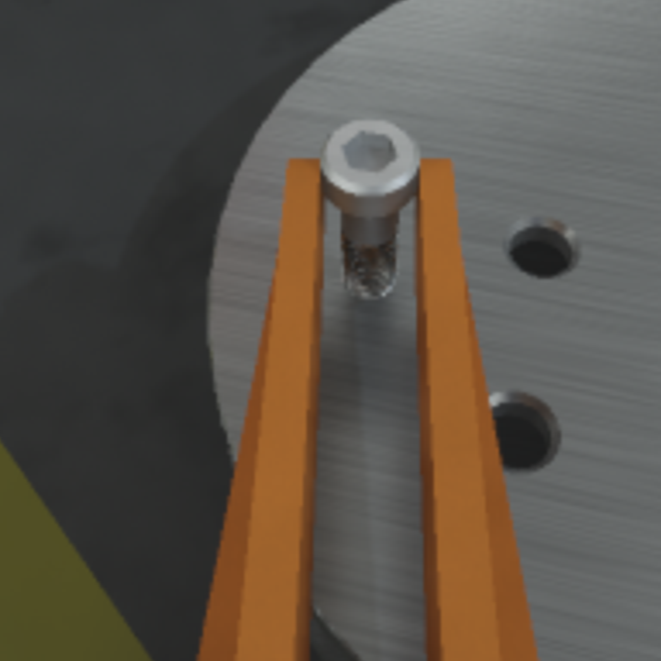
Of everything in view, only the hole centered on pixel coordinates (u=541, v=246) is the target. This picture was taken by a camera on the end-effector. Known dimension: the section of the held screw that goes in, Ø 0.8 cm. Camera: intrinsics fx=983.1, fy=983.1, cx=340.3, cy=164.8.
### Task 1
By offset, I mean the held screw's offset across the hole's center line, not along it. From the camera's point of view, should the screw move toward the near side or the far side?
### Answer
Toward the far side.
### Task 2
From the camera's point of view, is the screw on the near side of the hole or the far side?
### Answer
The near side.
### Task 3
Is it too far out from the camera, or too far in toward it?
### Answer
Too far in toward the camera, 11.9 mm.
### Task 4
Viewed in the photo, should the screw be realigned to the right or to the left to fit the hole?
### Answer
Right
